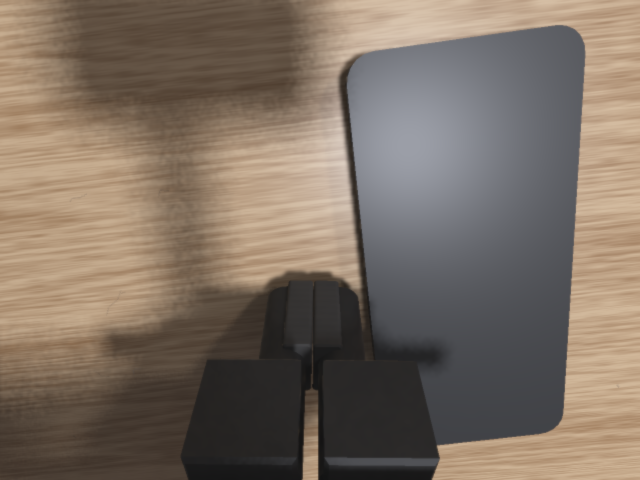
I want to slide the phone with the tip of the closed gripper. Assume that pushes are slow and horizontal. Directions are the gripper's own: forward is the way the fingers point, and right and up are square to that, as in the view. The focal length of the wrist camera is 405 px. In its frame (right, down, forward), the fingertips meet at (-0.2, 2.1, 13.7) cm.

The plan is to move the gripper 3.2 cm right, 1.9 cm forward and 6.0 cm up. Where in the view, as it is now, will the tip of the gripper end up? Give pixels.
(423, 108)

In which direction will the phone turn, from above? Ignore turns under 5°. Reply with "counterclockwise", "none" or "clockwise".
clockwise
